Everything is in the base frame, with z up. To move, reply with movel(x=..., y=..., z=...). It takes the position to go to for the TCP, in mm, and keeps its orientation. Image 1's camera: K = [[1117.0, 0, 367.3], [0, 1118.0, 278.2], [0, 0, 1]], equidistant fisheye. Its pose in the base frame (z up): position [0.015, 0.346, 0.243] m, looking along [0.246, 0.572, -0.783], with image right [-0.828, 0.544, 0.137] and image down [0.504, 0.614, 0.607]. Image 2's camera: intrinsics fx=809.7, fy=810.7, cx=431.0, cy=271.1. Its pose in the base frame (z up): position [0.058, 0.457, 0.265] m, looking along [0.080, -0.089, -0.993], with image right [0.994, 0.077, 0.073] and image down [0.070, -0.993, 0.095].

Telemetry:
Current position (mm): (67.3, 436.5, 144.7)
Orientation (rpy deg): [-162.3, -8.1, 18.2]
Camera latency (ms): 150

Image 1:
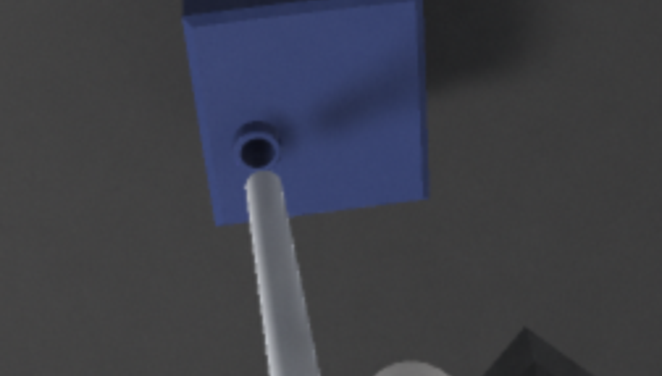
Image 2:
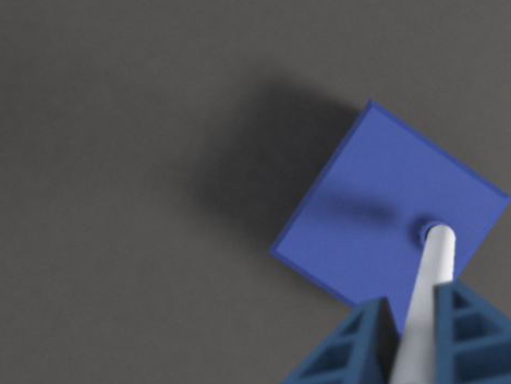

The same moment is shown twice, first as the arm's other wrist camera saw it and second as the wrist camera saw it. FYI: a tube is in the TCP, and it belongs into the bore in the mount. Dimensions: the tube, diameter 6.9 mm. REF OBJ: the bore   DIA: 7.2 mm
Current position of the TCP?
(67.3, 436.5, 144.7)

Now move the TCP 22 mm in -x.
movel(x=45.3, y=436.5, z=144.7)
